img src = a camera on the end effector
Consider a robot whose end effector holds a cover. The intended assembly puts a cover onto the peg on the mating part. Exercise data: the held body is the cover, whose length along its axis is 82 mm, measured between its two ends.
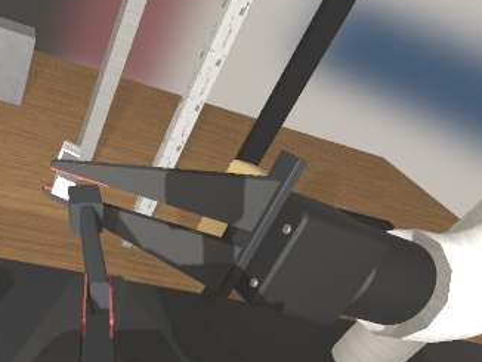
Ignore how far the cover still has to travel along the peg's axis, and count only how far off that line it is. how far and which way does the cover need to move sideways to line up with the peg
9.8 mm left
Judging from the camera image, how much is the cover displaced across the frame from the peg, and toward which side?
9.8 mm toward the right
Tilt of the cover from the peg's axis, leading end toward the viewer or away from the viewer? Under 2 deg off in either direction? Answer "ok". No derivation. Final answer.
Toward
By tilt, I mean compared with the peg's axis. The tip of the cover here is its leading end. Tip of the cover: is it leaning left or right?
Left.
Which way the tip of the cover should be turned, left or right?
It should be turned to the right.
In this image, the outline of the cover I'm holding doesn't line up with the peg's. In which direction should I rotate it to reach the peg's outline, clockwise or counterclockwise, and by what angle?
Clockwise, 25.3°.
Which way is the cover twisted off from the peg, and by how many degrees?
Counterclockwise, 25.3°
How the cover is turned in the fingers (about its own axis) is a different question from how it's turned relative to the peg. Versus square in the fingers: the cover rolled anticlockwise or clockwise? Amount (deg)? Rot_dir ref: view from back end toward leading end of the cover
0.3 deg clockwise
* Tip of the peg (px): (63, 188)
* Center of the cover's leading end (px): (83, 199)
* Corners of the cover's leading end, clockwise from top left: (68, 185), (98, 184), (98, 212), (68, 213)
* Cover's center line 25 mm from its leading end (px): (87, 221)
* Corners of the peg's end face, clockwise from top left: (58, 176), (75, 183), (67, 200), (51, 192)
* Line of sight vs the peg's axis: 15.3 deg
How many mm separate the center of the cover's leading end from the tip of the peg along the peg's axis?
Can't tell exactly from this far: probably 0 to 18 mm. A closer look would help.
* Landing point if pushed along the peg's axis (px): (83, 192)
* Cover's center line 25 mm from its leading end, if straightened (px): (83, 216)
